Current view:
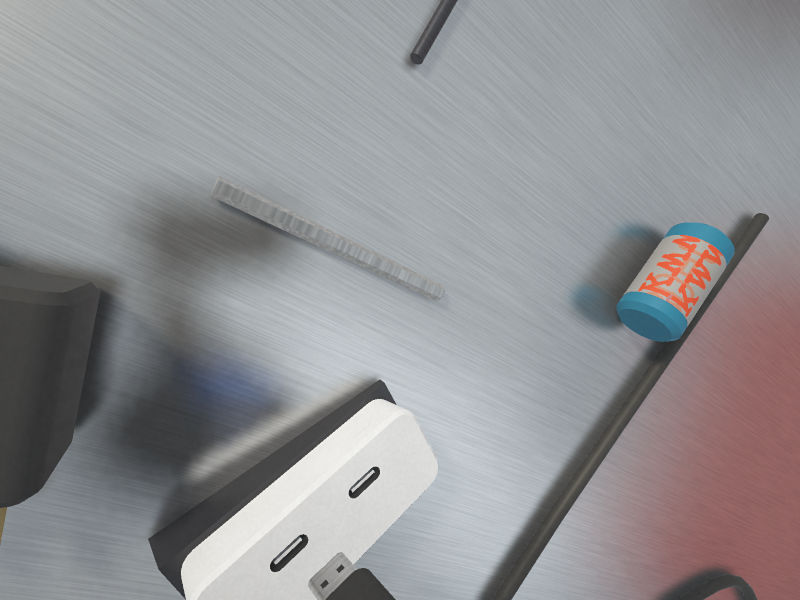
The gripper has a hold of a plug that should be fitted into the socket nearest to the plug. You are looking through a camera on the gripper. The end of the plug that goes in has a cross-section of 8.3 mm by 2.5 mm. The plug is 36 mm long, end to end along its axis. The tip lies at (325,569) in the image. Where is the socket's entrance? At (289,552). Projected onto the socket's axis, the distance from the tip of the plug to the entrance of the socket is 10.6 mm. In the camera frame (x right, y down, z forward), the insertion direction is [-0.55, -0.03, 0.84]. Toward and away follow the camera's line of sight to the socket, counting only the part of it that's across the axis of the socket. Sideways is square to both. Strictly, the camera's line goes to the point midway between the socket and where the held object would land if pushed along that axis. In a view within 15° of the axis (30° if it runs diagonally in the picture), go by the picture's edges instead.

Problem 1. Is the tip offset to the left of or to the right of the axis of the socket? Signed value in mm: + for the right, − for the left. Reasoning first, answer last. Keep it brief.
Tip at (325,569), socket at (289,552)
Gap along the axis ≈ 10.6 mm
Pushed straight in, it lands at (305,541)
Its miss has a component of 20.0 px to the right
Scale that way ≈ 5.41 px/mm
Offset = 20.0 / 5.41 = 3.7 mm
Answer: +3.7
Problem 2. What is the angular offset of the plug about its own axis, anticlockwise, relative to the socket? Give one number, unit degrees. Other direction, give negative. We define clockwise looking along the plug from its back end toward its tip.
-4
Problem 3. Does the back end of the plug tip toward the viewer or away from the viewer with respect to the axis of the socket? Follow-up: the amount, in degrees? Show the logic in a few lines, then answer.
If it were straight, the plug would be seen about 40° from end-on
It's seen about 50° from end-on
Its back end leans 50 - 40 = 10° away from the viewer, so its tip points toward the viewer
Answer: Away, 10 degrees
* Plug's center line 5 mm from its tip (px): (339,586)
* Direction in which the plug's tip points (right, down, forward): [-0.63, -0.17, 0.76]
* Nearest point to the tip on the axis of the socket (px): (308,582)
